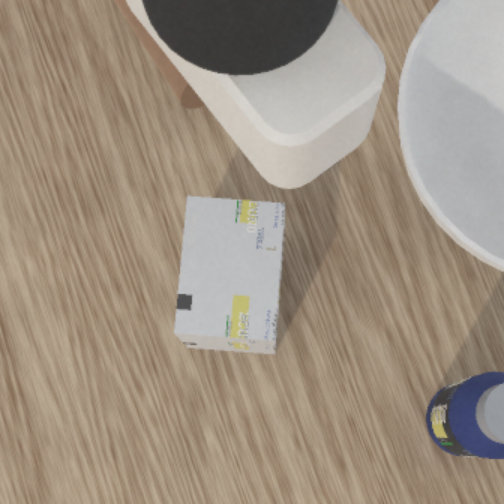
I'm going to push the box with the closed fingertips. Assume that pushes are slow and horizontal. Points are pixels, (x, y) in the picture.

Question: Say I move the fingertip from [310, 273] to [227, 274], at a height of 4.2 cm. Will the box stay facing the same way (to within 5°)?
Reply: Yes.
